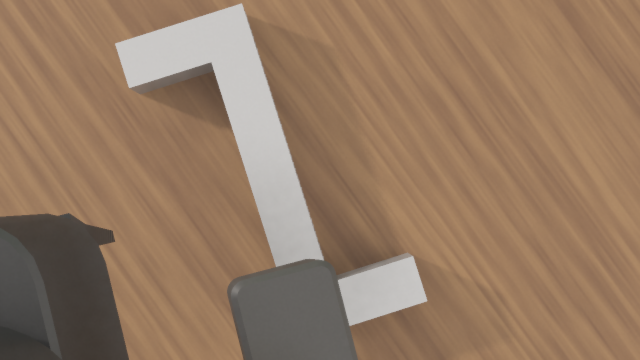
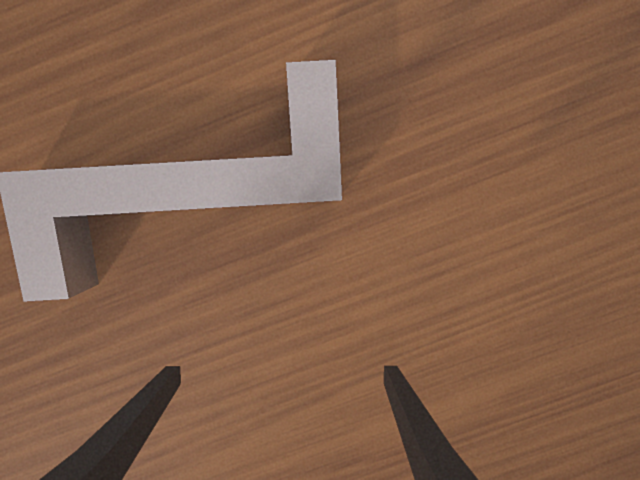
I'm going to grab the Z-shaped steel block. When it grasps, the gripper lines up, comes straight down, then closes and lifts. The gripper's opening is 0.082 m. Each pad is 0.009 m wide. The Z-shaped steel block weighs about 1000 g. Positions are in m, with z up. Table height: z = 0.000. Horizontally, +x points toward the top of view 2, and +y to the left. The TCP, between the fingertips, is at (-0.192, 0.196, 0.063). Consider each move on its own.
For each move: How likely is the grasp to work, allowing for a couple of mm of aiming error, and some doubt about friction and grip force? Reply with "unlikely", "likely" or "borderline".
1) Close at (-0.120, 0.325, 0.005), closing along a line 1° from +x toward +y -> unlikely
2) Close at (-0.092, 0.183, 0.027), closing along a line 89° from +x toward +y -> unlikely
